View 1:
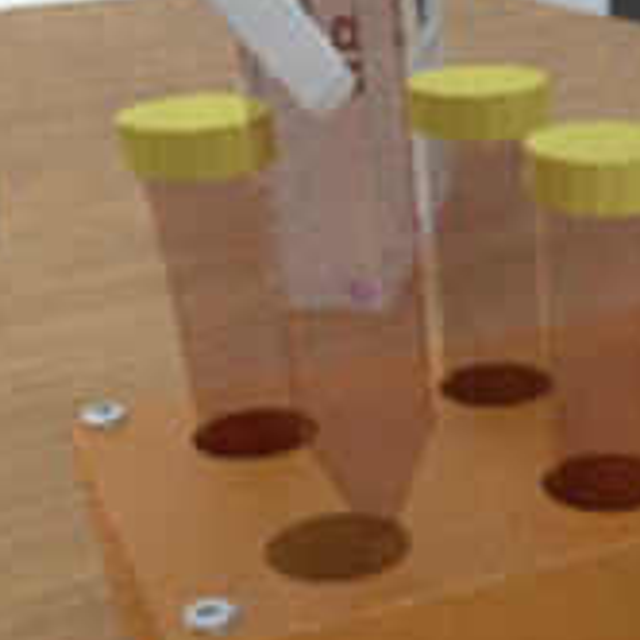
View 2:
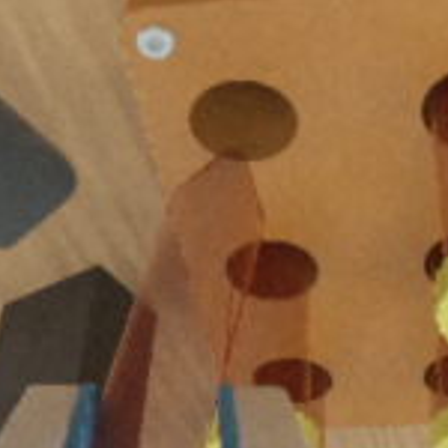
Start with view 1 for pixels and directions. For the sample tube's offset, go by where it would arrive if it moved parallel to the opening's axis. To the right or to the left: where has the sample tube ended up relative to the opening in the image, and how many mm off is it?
To the right, 5.1 mm
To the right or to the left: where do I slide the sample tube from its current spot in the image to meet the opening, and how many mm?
To the left, 5.1 mm
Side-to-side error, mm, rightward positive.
5.1 mm
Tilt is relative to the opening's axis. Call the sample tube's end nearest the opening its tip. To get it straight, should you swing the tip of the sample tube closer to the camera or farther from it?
closer
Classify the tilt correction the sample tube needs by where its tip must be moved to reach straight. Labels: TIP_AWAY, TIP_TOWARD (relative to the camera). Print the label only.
TIP_TOWARD
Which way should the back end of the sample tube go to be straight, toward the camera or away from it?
Away from the camera, by 8°.
